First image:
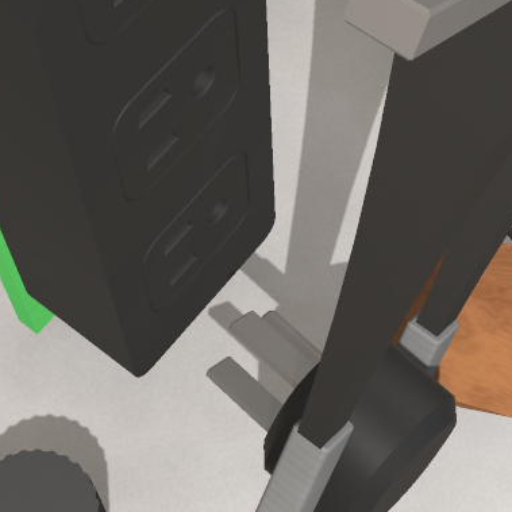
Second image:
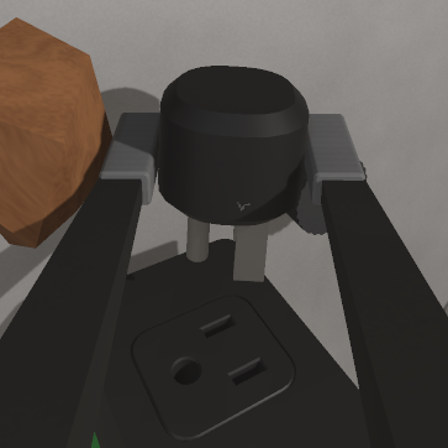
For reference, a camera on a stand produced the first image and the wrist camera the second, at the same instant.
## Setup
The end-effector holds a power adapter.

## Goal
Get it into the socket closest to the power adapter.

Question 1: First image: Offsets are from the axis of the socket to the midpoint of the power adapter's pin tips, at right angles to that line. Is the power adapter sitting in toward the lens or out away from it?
out

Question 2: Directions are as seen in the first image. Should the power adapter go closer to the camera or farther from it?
Closer

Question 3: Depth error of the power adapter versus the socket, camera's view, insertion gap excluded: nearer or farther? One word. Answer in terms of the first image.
farther

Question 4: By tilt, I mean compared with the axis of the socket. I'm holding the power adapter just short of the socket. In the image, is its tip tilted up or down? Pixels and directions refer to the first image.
Up

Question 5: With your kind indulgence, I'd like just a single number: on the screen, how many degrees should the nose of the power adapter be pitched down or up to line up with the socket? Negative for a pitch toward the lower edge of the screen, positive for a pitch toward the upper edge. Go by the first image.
-6°

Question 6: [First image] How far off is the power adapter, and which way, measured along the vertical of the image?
10 mm toward the bottom
